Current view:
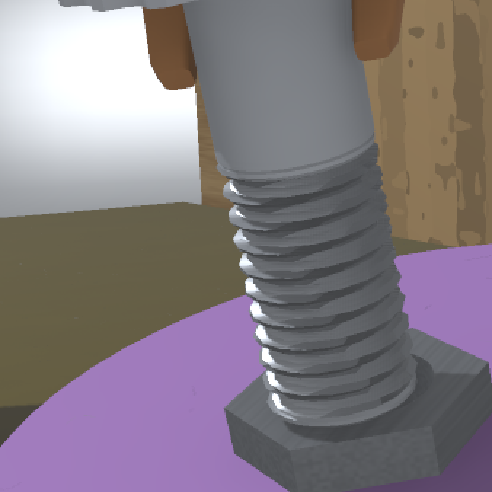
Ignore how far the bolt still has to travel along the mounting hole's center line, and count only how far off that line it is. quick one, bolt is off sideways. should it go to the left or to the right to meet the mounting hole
to the right

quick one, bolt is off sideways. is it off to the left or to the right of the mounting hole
to the left

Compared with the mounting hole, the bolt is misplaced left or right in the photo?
Left

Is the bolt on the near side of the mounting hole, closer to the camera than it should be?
Yes

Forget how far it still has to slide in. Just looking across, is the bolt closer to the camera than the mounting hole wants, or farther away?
closer
